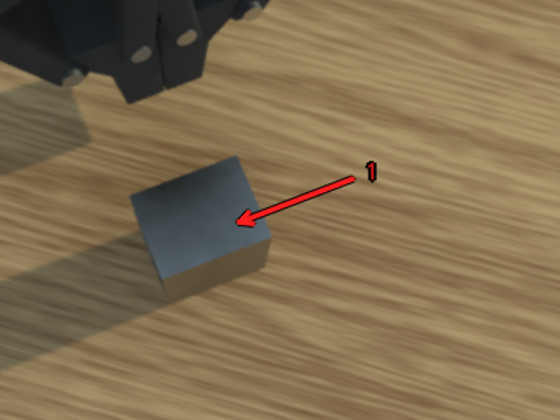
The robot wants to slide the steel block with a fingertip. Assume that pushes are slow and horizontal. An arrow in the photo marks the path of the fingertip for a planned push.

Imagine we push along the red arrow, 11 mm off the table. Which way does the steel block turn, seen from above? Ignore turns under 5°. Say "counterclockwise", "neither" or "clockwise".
neither
